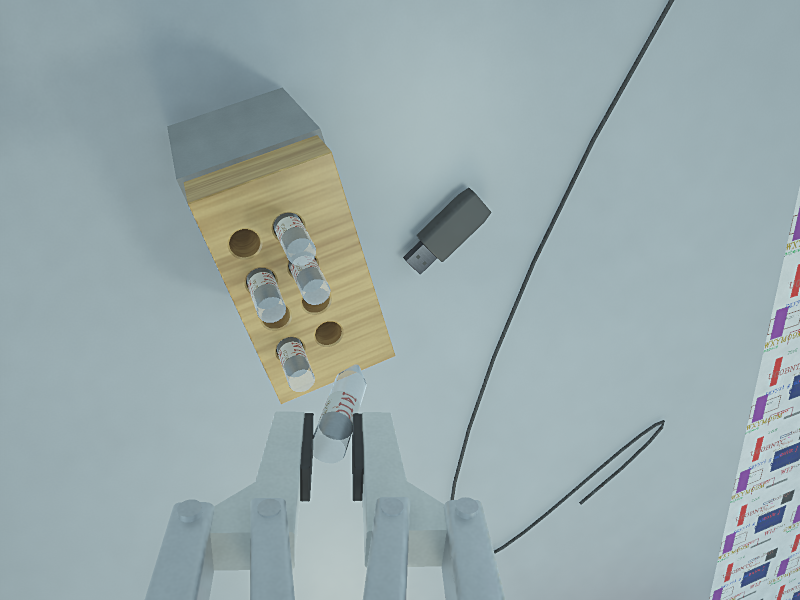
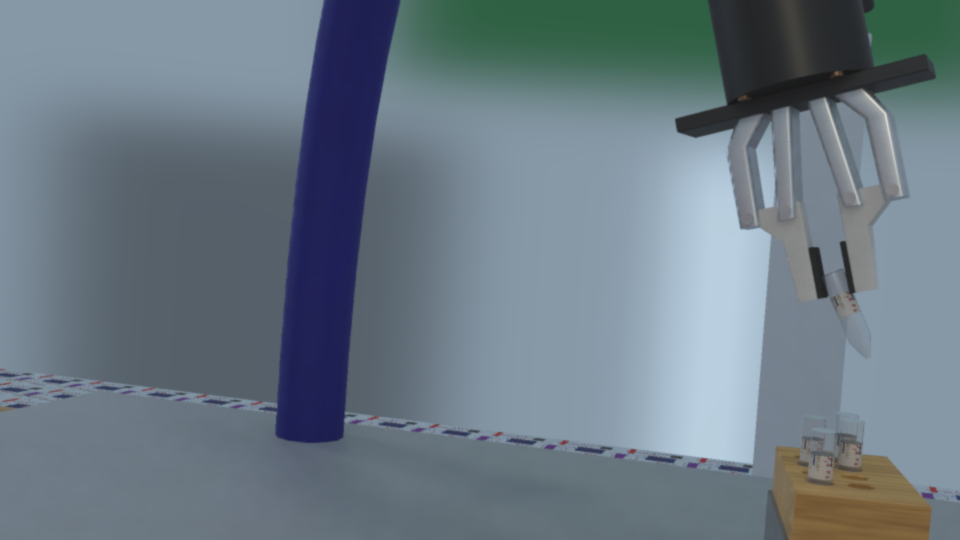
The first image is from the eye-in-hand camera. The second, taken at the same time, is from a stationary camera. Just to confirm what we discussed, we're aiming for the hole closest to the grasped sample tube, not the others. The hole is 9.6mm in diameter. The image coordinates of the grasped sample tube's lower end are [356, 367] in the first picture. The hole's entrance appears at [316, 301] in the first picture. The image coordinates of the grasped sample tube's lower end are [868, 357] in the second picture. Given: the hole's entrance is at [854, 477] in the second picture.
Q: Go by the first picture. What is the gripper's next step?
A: Tilt the grasped sample tube's back end 25 deg right and 11 deg away from the camera, pivoting on its tip. Shift the grasped sample tube 0.2 cm left and 0.2 cm away from the camera. Then guide it straight in.
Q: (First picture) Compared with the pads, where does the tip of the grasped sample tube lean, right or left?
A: right
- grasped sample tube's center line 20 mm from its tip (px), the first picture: [340, 411]
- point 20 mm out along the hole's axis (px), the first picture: [331, 330]
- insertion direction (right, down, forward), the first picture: [-0.34, -0.47, 0.82]
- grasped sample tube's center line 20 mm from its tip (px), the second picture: [847, 308]
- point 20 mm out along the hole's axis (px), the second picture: [858, 424]
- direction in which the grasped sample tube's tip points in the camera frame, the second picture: [0.35, 0.92, -0.16]
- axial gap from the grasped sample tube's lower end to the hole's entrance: 4.5 cm
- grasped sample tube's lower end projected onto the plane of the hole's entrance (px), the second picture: [858, 476]
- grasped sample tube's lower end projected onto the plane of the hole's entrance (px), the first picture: [319, 294]
